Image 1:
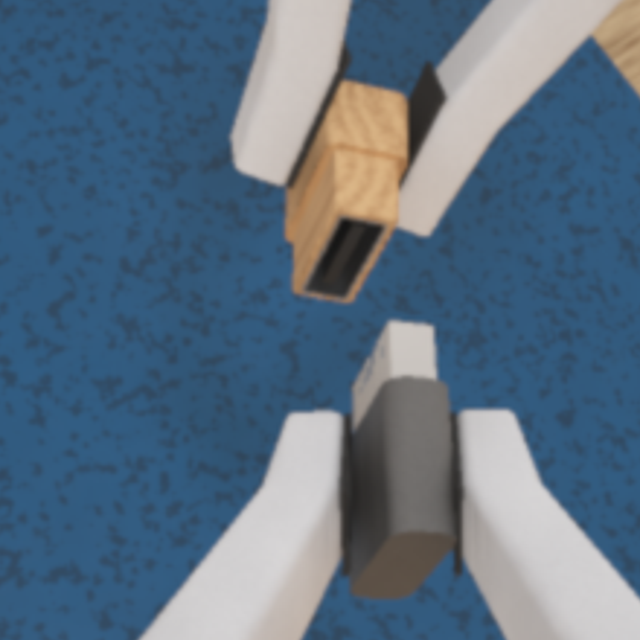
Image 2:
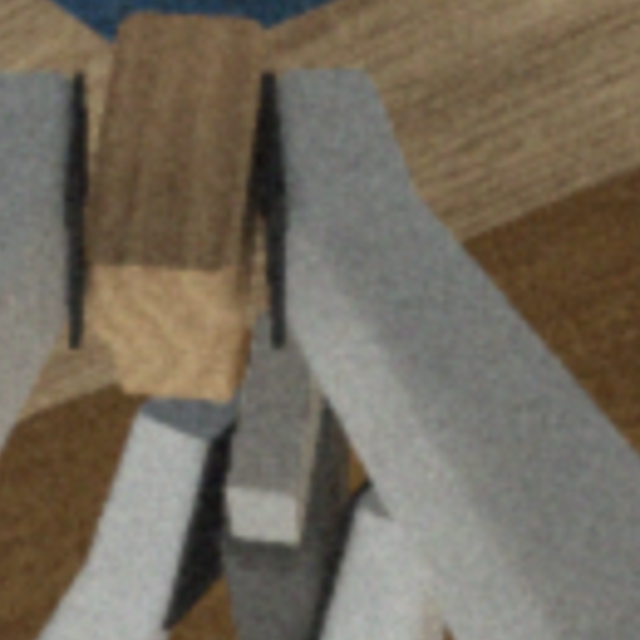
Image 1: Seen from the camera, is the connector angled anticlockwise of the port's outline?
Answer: Yes

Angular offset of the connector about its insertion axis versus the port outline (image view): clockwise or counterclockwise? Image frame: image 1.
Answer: counterclockwise

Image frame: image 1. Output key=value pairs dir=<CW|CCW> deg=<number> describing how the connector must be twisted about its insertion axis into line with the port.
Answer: dir=CW deg=3

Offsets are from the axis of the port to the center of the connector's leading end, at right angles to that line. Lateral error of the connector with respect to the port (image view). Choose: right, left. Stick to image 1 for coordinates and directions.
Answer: Right

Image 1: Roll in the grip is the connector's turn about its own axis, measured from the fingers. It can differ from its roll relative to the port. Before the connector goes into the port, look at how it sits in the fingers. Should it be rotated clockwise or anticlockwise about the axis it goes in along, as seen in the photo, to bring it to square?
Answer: It should be rotated anticlockwise.

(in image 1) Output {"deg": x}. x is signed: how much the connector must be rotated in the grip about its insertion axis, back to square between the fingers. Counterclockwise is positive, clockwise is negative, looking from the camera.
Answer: {"deg": 17}

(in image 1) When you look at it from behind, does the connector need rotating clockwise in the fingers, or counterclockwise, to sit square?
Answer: counterclockwise

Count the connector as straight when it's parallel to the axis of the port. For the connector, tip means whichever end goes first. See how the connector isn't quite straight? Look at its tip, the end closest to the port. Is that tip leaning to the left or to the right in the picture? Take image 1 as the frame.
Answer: Left

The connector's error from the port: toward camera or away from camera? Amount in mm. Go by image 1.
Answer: Away from camera, 1.0 mm.

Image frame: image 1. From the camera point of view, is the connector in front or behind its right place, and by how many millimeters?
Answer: Behind, 1.0 mm

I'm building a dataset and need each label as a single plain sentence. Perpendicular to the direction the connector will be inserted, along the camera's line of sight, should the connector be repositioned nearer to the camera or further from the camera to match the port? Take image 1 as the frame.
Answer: It should be repositioned nearer to the camera.
